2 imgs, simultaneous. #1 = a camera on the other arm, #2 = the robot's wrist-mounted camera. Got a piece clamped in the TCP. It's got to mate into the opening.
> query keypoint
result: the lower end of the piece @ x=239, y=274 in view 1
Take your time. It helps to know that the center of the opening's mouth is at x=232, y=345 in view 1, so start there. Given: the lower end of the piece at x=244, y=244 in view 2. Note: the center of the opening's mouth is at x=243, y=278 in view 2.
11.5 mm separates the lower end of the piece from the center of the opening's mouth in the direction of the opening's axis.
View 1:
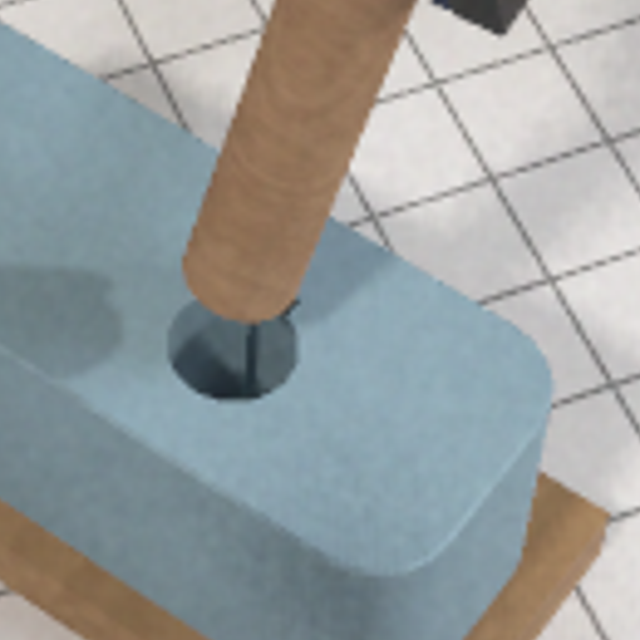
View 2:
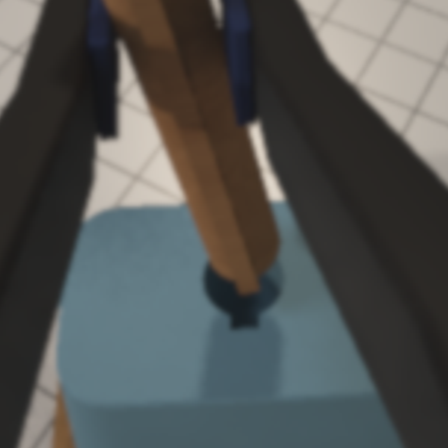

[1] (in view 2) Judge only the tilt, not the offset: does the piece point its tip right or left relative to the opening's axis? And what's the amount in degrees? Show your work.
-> Tip at x=244, y=244
50 mm back along its center line: x=184, y=70
If it were straight, that would be at x=238, y=28
The difference has a component of 54.2 px left
At about 7.8 px/mm, that's 54.2 / 7.8 = 6.9 mm
Its rear end leans asin(6.9 / 50) = 8° that way, so its tip points right
=> right, 8°

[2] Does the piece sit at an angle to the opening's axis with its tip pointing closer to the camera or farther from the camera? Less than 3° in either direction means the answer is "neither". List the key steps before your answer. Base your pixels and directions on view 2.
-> If it were straight, the piece would be seen about 32° from end-on
It's seen about 26° from end-on
Its rear end leans 32 - 26 = 6° closer to the camera, so its tip points farther from the camera
=> farther

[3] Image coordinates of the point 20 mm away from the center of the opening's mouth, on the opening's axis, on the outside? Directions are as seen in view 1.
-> x=239, y=232

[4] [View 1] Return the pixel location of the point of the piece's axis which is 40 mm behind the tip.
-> x=336, y=22

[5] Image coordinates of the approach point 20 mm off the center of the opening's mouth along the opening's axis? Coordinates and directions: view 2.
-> x=241, y=207

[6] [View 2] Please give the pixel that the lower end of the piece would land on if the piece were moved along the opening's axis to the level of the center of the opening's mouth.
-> x=245, y=283

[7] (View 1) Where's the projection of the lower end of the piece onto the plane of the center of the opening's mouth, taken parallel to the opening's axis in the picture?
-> x=236, y=337
